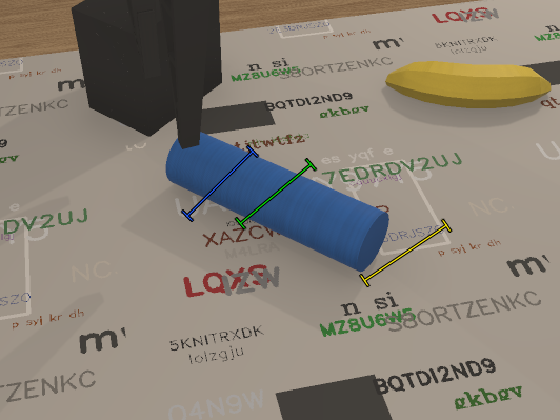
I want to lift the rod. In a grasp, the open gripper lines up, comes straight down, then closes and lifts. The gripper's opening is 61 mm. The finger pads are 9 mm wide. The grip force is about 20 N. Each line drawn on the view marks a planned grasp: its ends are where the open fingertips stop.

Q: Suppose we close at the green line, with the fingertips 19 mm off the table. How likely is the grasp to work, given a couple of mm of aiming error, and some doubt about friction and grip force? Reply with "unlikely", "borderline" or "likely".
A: likely
